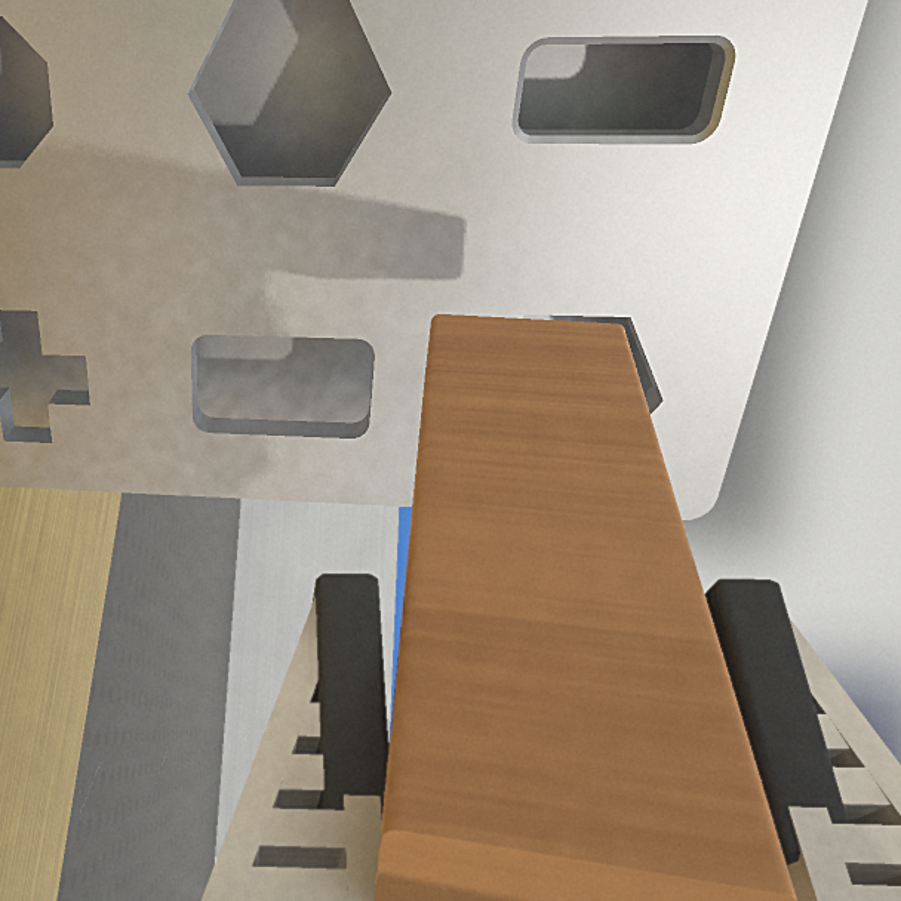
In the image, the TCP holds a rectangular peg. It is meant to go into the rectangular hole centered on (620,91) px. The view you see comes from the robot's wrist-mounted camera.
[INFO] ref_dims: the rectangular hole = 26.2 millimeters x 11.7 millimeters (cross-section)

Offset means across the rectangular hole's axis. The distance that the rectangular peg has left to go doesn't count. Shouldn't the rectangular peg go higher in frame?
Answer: Yes
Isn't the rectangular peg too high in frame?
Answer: No
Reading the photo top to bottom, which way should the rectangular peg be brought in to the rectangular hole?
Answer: Toward the top
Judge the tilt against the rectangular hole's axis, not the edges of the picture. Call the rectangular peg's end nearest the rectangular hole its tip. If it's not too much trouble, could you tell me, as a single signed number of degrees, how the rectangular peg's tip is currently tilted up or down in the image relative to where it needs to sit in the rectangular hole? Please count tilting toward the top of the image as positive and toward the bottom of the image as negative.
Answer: +4°
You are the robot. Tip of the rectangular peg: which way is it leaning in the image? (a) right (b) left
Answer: a
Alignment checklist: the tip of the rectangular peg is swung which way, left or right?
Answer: right
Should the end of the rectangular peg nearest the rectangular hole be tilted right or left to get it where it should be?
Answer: left
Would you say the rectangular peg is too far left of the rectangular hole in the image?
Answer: Yes
